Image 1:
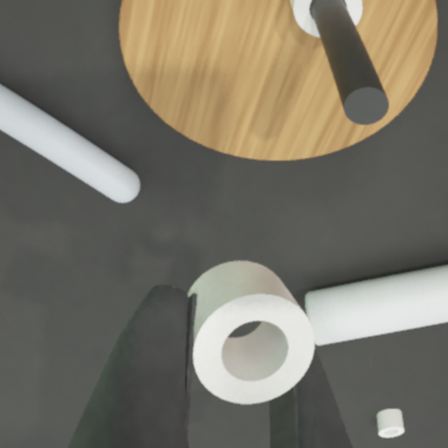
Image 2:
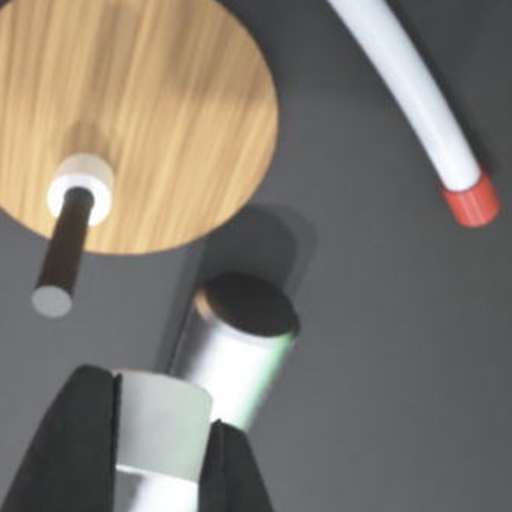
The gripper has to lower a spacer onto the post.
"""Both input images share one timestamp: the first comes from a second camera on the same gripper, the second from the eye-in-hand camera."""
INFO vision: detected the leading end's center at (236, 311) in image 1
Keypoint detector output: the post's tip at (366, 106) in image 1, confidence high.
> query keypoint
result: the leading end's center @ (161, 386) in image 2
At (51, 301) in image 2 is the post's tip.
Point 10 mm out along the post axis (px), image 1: (379, 144)
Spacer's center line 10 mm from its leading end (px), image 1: (252, 345)
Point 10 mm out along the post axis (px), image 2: (42, 338)
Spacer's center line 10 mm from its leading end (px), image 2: (144, 460)
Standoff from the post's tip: 31.3 mm
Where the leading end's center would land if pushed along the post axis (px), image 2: (167, 249)
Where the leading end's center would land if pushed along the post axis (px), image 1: (231, 162)
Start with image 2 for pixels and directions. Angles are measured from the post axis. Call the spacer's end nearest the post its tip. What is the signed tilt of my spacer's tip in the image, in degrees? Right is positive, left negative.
4°
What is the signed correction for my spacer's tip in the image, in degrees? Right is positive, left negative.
-4°
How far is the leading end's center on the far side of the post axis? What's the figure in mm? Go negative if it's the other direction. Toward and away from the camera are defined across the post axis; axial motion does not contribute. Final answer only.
-16.2
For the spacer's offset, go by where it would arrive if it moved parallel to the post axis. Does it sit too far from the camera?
No.
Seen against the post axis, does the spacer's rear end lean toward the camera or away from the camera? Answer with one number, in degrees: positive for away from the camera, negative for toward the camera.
32
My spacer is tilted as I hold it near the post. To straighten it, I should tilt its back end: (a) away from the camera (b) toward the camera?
b
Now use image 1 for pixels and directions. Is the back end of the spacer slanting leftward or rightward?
It slants rightward.
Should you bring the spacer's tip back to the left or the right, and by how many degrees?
The right, 16°
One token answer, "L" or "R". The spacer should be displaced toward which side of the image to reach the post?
R
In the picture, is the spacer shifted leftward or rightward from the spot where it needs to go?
It's shifted leftward.
